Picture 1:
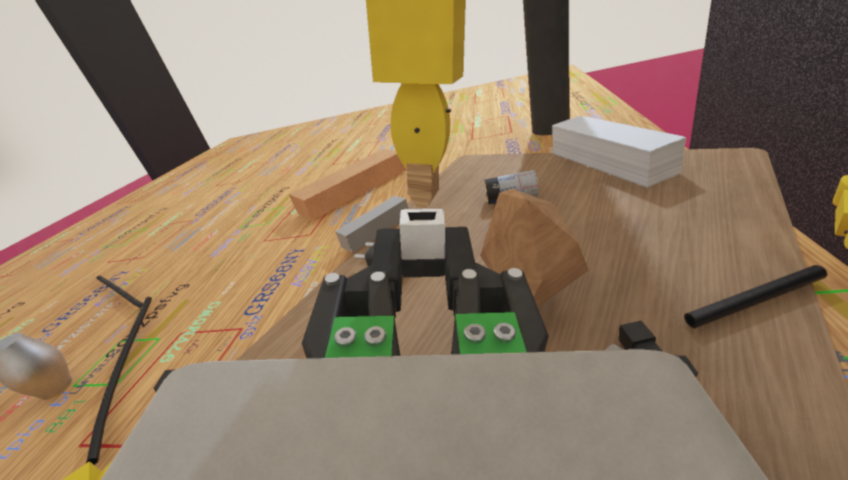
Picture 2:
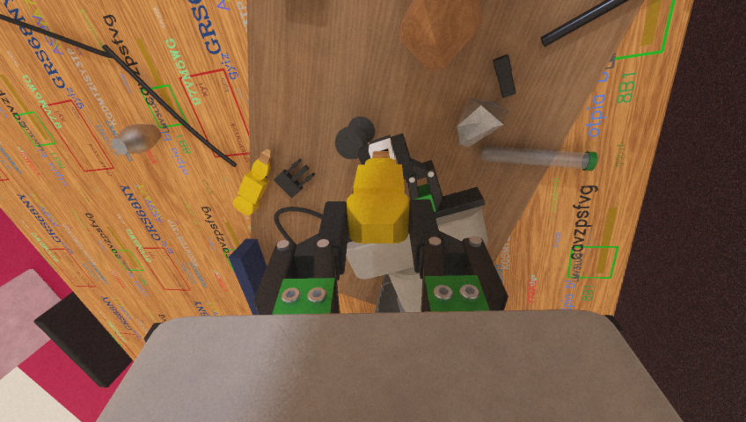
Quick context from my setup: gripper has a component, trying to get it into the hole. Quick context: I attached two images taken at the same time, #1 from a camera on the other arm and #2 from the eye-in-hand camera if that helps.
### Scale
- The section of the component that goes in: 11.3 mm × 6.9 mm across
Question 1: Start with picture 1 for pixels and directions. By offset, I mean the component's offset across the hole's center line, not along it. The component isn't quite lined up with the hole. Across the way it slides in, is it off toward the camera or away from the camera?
away

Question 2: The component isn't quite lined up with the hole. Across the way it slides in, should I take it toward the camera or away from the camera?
toward

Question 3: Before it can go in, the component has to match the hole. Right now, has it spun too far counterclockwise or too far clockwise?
clockwise

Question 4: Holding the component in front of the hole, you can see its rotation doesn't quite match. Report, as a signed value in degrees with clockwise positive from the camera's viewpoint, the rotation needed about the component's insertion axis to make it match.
-18 degrees

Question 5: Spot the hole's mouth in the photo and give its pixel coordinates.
(422, 216)

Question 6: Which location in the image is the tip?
(422, 205)

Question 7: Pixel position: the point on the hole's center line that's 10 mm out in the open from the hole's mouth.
(421, 191)

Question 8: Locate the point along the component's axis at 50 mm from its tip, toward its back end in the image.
(419, 62)

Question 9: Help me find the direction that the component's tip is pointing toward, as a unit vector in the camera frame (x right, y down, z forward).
[0.02, 0.85, 0.52]

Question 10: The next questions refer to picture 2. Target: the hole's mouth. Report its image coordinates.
(382, 155)

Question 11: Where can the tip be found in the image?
(381, 153)

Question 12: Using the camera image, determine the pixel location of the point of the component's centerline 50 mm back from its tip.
(379, 181)

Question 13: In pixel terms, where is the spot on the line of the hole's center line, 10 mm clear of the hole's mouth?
(381, 160)

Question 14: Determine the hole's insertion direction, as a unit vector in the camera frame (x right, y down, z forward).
[0.04, -0.48, 0.88]

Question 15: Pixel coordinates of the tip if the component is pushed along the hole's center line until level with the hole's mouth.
(381, 152)

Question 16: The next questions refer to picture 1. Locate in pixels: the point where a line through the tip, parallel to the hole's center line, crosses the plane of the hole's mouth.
(422, 212)

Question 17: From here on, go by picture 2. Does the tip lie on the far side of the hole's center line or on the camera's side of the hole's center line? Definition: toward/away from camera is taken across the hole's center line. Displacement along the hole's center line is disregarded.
Camera's side

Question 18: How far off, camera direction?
2.5 mm too close to the camera.
